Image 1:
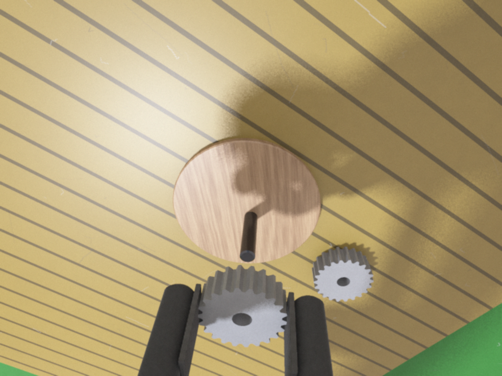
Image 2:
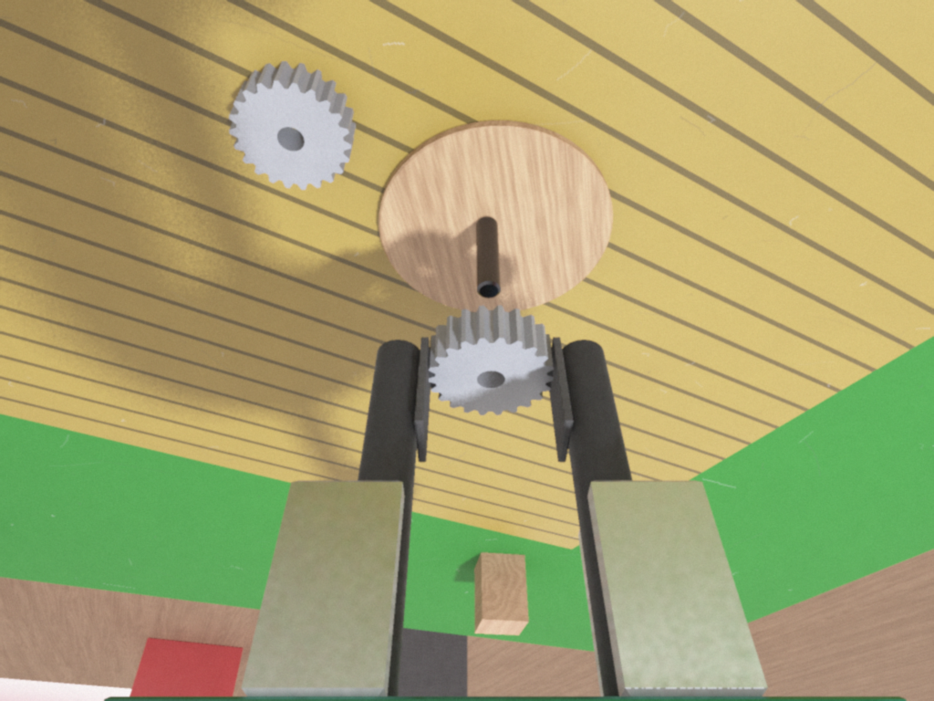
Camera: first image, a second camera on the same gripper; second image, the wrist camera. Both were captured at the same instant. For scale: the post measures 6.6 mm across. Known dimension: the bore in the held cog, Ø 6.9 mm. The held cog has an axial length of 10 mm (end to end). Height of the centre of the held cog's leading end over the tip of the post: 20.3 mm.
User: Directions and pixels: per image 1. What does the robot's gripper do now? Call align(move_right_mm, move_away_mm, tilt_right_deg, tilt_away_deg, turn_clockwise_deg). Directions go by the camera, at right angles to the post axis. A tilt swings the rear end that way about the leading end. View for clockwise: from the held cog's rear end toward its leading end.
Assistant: align(-0.1, 0.0, 0, 0, 0)
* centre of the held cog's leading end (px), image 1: (244, 295)
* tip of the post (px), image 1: (247, 257)
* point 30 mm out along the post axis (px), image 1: (241, 318)
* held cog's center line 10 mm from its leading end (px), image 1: (242, 319)
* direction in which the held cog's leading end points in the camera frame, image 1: [0.05, -0.52, 0.85]
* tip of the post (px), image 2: (488, 291)
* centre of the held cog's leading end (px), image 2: (490, 347)
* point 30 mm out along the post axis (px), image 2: (491, 377)
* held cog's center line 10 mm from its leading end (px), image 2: (490, 378)
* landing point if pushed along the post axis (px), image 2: (488, 291)
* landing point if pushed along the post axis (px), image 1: (247, 257)
